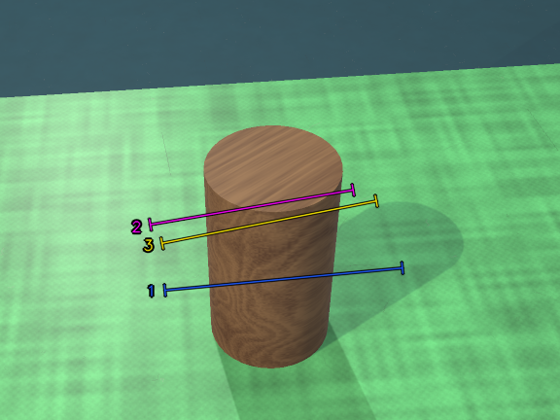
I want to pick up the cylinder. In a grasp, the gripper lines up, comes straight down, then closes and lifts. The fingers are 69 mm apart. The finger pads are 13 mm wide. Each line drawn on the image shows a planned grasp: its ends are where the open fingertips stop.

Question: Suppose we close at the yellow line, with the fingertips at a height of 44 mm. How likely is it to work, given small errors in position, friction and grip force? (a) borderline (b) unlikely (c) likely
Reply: c
